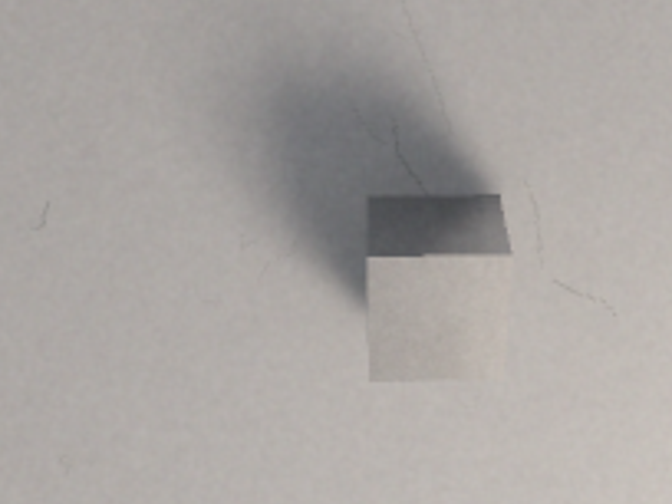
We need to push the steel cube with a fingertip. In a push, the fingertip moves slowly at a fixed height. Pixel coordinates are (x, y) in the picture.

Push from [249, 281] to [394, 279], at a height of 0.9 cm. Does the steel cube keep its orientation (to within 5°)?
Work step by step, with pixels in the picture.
In the picture, it goes mostly right.
The center of mass is at [434, 287]. Projected to the push's height, it's at [433, 278].
The push's line passes through the center of mass.
Pushing right, through the center of mass, slides it with almost no turn.
Answer: Yes.
